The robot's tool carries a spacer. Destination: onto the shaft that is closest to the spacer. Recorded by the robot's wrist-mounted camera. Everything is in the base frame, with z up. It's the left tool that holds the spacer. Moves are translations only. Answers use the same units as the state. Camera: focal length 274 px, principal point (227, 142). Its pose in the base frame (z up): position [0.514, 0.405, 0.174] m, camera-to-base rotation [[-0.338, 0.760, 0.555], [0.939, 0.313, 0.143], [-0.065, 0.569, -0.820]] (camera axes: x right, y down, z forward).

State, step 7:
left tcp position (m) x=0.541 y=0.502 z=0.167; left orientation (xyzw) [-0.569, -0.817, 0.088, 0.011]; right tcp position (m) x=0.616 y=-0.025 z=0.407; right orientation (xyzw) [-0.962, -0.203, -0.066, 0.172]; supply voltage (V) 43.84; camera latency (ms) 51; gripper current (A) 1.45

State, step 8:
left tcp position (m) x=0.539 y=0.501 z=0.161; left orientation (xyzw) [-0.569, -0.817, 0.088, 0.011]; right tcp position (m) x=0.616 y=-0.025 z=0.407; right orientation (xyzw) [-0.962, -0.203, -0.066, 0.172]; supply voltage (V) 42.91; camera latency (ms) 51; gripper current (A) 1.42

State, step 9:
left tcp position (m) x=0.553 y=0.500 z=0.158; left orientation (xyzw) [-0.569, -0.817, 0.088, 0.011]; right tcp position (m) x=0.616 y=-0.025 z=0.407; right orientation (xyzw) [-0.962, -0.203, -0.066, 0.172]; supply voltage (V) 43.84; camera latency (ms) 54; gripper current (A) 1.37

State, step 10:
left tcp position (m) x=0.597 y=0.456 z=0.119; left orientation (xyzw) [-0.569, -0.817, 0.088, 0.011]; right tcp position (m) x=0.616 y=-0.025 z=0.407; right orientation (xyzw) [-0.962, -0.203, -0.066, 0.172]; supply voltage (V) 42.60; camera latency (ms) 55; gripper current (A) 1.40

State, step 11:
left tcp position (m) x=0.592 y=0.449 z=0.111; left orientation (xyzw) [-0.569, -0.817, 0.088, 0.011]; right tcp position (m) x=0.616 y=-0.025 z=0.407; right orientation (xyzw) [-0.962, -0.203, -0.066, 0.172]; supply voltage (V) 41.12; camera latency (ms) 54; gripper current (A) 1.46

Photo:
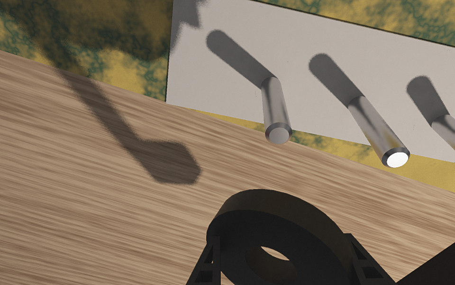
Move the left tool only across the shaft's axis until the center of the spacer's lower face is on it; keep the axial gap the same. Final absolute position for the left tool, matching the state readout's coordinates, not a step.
x=0.578 y=0.447 z=0.111
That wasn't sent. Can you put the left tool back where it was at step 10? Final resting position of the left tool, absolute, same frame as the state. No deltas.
x=0.597 y=0.456 z=0.119
